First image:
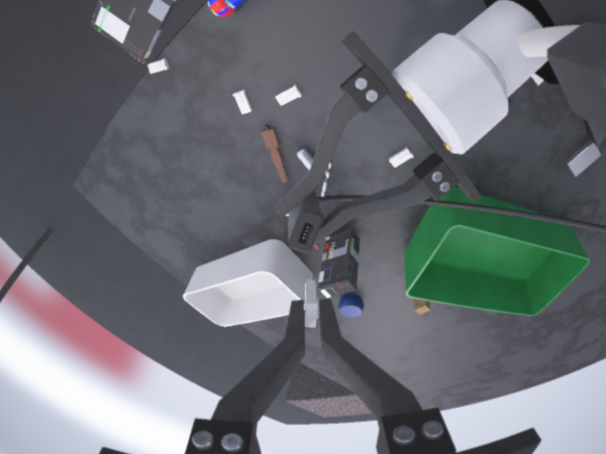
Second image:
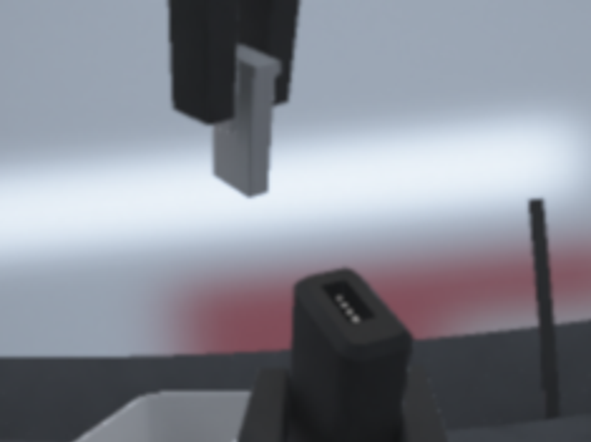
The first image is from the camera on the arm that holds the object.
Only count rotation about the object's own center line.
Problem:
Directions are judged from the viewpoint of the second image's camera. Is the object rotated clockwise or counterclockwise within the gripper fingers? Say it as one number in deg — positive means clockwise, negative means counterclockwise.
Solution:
6

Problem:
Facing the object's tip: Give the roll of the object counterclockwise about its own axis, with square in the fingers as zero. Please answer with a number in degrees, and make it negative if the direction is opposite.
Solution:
6
